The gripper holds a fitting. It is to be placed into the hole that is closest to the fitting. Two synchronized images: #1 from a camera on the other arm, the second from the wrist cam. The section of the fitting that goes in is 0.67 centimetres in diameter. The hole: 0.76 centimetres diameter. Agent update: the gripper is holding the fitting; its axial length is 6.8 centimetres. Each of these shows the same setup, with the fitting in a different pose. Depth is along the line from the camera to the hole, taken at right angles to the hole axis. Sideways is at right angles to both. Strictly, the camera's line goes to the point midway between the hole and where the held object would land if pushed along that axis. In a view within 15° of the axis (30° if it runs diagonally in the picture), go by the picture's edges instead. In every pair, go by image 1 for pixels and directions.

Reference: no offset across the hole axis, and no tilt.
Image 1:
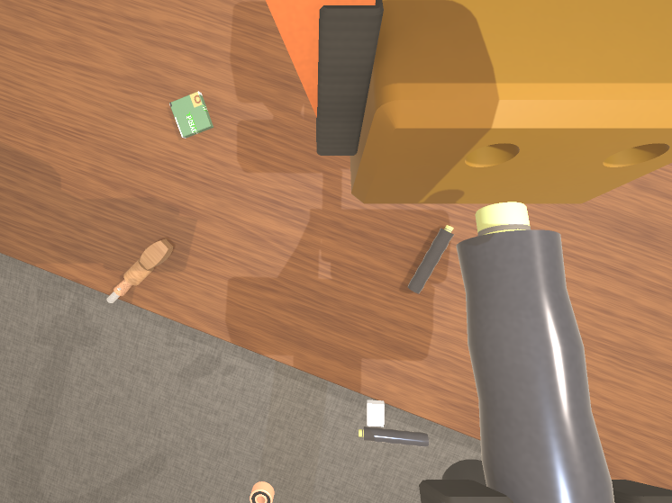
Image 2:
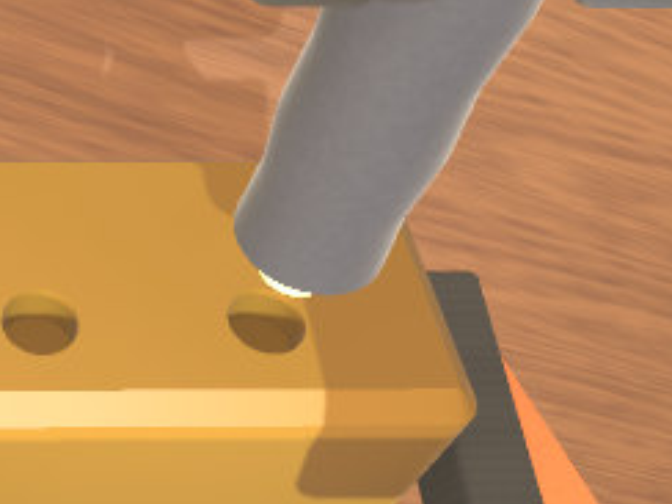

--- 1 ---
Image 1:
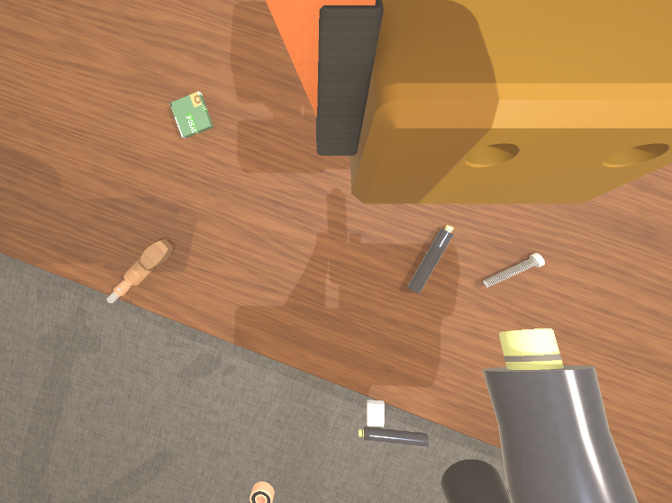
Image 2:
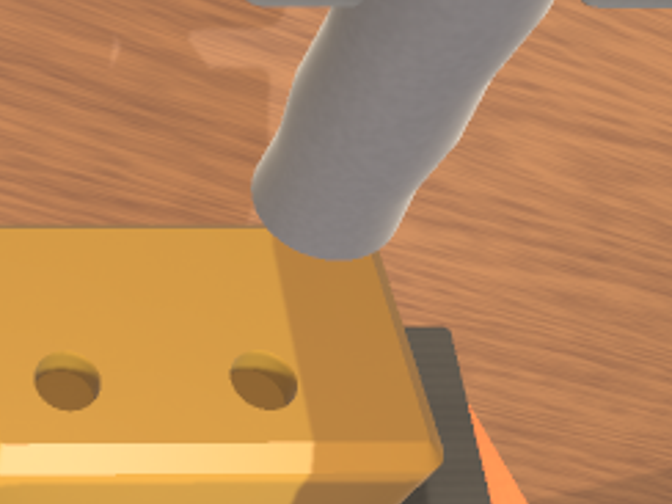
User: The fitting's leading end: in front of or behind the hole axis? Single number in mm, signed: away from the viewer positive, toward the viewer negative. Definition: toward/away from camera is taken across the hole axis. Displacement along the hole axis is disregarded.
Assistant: 3.6
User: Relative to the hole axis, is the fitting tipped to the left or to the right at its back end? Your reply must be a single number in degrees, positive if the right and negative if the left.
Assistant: 5
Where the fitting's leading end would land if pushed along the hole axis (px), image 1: [497, 164]
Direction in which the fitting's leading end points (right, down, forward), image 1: [-0.05, -0.94, 0.34]

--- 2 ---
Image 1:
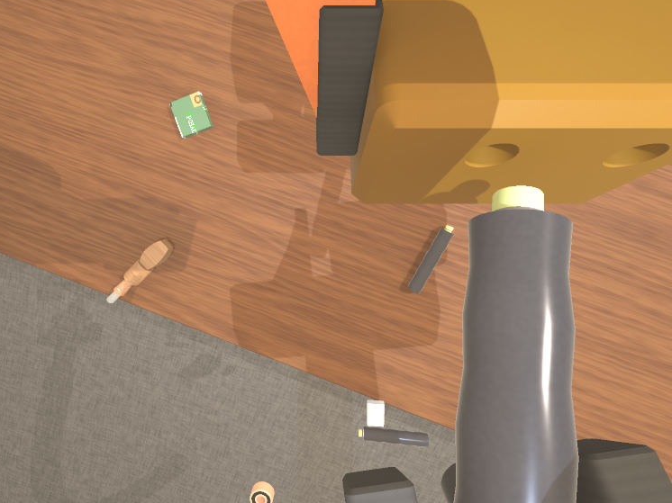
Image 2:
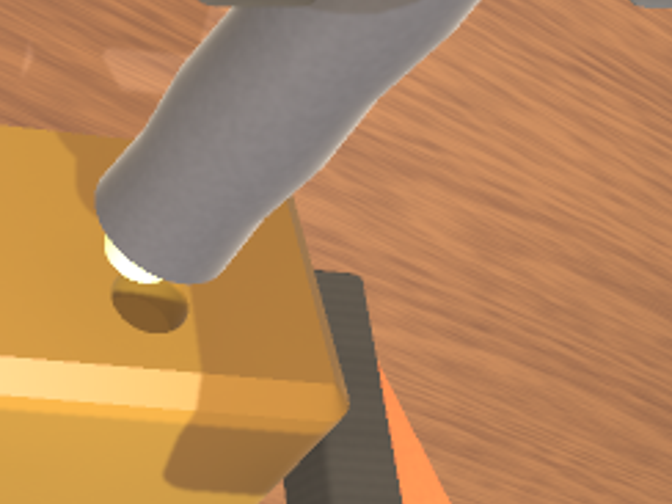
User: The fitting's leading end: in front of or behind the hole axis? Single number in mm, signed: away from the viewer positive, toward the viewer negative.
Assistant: 2.1
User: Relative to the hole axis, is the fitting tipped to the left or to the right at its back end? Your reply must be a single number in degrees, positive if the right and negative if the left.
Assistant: -9
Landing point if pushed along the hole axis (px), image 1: [510, 157]
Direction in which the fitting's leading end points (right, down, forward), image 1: [0.18, -0.95, 0.27]
